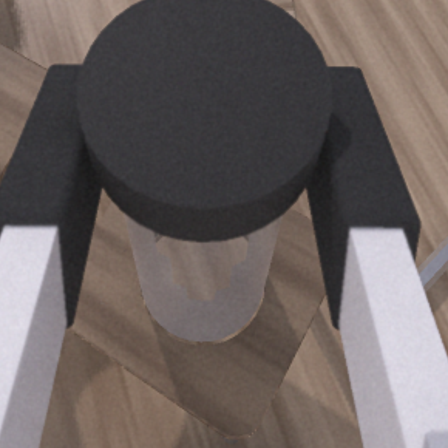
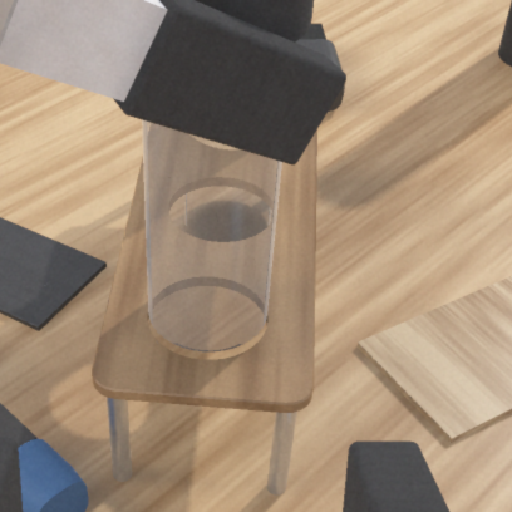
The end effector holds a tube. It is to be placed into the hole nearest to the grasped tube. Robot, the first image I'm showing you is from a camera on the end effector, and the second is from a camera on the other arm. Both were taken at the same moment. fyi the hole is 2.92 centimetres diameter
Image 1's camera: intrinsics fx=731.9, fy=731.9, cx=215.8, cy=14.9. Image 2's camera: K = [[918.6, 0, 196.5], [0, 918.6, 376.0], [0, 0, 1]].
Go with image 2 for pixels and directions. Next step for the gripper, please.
It's lined up and straight, so push it straight in.

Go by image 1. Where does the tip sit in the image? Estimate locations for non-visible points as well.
(202, 276)

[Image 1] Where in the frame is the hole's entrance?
(202, 278)

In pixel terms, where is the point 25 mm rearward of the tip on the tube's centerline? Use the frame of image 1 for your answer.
(203, 240)

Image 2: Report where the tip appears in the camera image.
(207, 312)

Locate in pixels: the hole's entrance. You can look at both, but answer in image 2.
(207, 316)

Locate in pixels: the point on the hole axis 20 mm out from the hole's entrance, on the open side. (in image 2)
(209, 252)

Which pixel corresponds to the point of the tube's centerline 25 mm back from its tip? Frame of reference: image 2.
(210, 229)

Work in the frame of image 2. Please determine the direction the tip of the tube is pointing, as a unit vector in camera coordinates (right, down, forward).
[-0.01, 0.68, 0.73]

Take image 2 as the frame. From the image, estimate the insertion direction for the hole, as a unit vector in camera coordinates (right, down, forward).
[-0.01, 0.68, 0.73]

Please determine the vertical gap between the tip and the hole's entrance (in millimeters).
1.3

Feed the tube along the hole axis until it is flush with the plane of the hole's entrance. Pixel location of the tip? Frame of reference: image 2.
(207, 316)

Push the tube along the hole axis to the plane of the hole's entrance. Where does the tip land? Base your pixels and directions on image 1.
(202, 278)

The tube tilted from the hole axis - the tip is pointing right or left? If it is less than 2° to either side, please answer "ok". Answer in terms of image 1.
ok
